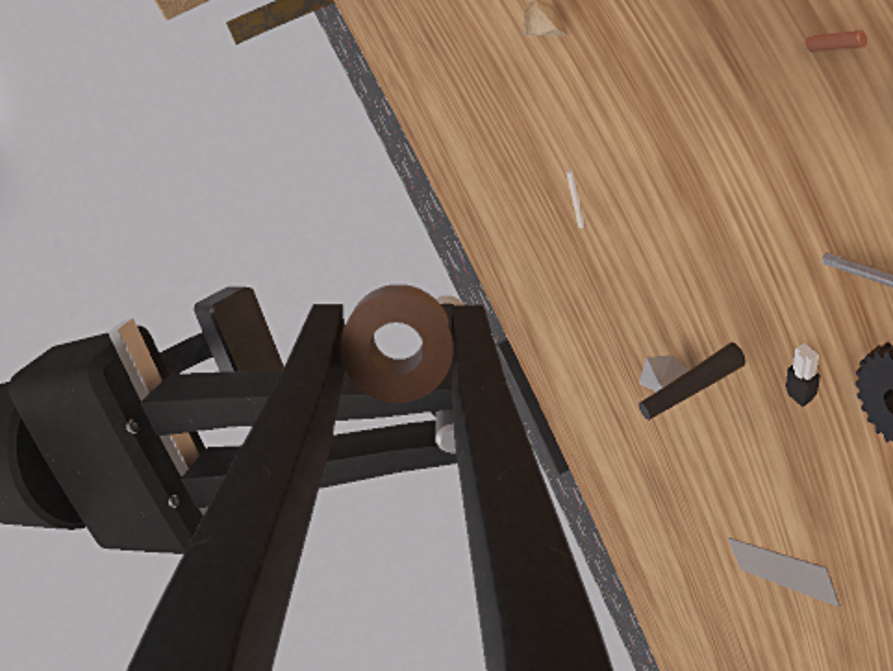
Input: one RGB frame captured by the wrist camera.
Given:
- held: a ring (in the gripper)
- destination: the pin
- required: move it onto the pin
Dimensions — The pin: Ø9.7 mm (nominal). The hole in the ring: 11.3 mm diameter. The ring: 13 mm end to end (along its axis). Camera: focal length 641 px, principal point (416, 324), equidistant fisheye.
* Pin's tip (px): (453, 441)
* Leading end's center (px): (398, 335)
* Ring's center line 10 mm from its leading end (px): (397, 345)
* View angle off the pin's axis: 33°
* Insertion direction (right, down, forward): [0.02, -0.38, 0.93]
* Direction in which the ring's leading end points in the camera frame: [0.01, -0.21, 0.98]
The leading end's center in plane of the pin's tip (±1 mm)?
No
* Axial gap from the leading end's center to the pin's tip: 17.3 mm
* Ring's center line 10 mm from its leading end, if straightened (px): (396, 353)
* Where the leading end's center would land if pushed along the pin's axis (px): (402, 308)
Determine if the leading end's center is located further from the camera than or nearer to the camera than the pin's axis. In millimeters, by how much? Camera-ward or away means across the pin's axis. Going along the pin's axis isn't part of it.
39.5 mm nearer
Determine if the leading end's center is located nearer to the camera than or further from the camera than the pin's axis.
Nearer
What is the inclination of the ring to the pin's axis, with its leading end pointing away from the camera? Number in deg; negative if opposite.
10
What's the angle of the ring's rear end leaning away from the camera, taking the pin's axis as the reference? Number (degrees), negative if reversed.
-10
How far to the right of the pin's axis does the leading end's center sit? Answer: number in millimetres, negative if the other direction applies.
-14.0
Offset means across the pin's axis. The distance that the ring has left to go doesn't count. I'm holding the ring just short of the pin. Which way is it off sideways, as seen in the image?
Left.
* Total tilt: 10°
